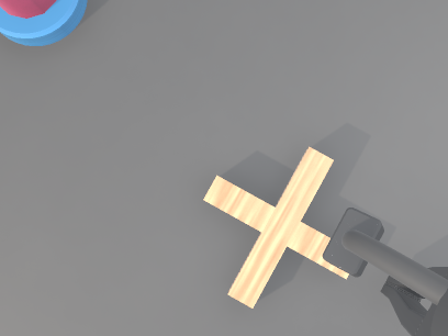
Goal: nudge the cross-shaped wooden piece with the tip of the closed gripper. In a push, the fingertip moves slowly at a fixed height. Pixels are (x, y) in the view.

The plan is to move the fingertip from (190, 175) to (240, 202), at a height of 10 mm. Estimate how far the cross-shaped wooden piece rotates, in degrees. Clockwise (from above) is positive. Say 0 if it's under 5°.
0
